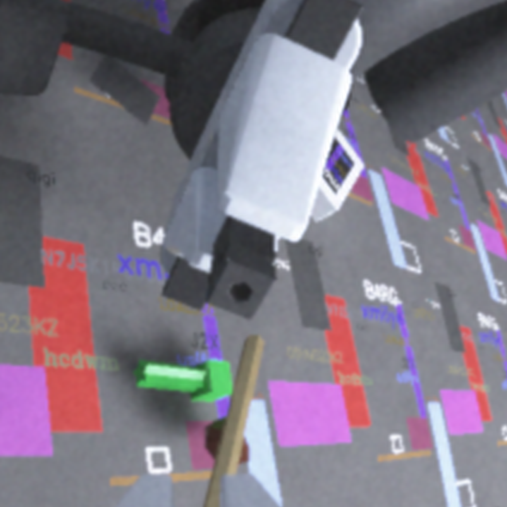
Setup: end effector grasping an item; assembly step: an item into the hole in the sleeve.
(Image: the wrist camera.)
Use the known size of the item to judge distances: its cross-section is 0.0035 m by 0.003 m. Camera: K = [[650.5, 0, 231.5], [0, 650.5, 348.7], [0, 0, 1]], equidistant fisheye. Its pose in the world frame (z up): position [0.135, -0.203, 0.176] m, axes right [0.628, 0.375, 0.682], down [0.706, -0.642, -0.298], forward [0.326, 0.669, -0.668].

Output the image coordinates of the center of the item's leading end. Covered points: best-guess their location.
[254, 340]
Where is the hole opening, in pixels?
[240, 292]
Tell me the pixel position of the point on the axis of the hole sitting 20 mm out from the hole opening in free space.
[235, 365]
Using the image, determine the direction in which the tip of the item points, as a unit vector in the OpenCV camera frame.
[0.18, -0.67, 0.72]
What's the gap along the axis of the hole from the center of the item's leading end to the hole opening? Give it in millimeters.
9 mm
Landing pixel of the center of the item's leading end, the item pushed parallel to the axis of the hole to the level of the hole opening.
[255, 310]
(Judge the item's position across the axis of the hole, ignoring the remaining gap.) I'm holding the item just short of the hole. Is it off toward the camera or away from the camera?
It's off away from the camera.
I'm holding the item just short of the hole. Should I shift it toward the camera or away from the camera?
I should shift it toward the camera.
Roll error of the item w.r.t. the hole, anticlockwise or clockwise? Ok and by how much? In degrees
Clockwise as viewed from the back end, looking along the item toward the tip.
Unclear from this view: probably between 16° clockwise and 19° anticlockwise. I'd look again from closer, or from another side.
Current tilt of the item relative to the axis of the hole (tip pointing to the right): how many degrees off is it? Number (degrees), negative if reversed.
7
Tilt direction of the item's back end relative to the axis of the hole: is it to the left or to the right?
Left
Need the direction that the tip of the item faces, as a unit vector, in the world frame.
[-0.13, 0.98, -0.16]
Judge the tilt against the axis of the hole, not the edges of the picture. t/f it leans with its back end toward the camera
false
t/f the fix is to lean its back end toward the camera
true
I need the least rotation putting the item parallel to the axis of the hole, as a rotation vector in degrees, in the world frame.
[-8, -1, 3]
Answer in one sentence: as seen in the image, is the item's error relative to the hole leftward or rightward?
Its error is rightward.
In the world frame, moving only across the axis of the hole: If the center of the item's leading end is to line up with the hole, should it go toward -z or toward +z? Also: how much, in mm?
+z, 1 mm
